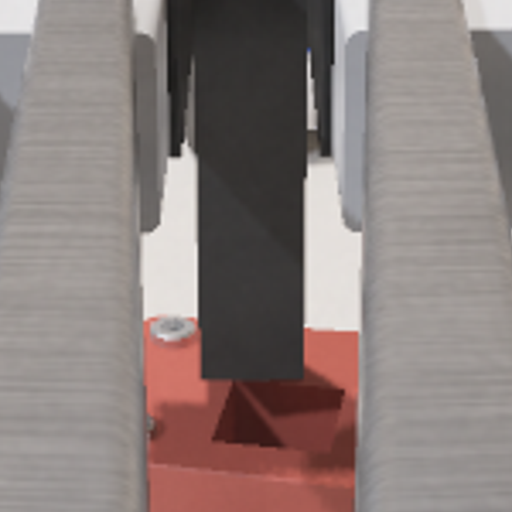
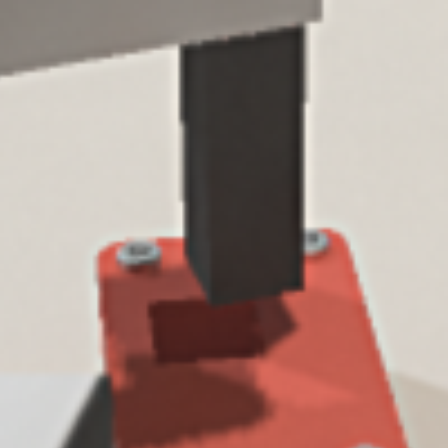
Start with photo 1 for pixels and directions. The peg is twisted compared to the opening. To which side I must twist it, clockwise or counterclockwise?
Clockwise
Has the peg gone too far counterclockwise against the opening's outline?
Yes
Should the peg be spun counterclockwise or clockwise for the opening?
Clockwise
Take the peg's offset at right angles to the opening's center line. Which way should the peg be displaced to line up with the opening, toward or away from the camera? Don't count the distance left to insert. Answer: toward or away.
toward
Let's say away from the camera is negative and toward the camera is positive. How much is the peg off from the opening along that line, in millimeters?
-6 mm
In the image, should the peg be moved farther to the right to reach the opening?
Yes
